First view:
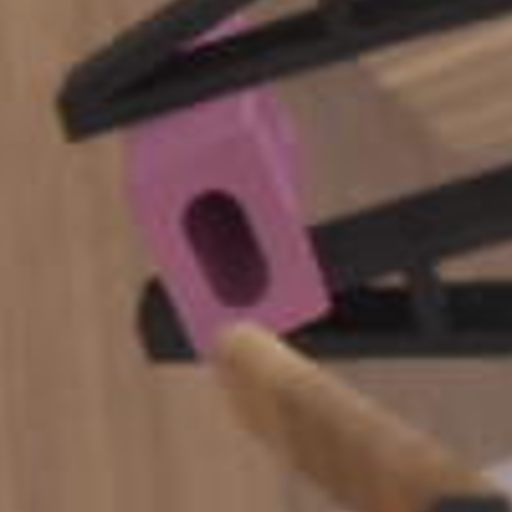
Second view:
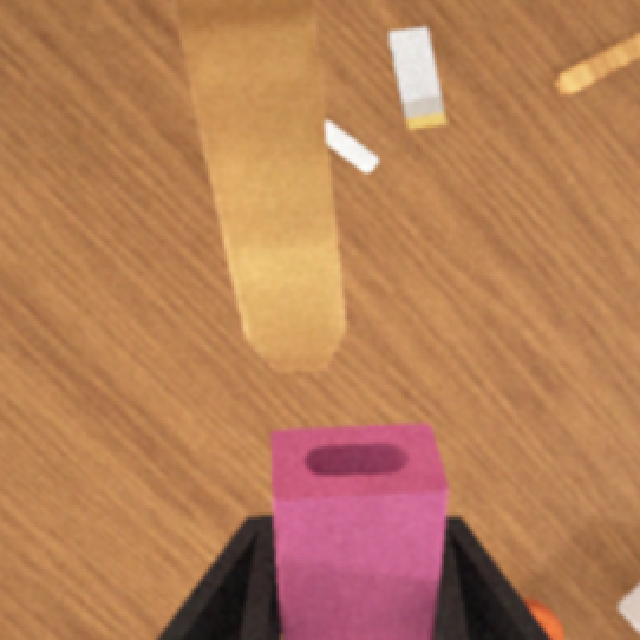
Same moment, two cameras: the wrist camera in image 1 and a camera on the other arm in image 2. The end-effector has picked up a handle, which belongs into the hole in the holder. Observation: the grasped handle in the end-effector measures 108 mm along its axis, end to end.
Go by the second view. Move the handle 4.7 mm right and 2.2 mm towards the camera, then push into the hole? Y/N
No. Tilt the handle's back end 4° right and 19° away from the camera, pivoting on its leading end. Turn it 7° counterclockwise, as seen from its back end. Then make that move, and push it straight in.
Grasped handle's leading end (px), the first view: (227, 362)
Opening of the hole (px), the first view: (226, 250)
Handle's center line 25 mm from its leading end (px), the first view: (397, 486)
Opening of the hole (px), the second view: (356, 459)
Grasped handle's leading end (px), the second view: (300, 361)
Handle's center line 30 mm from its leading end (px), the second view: (250, 44)
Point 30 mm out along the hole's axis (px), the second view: (361, 120)
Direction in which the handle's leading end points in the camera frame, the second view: [0.06, 0.57, 0.82]
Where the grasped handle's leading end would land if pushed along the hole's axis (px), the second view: (302, 444)
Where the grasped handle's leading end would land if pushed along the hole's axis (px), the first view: (220, 320)
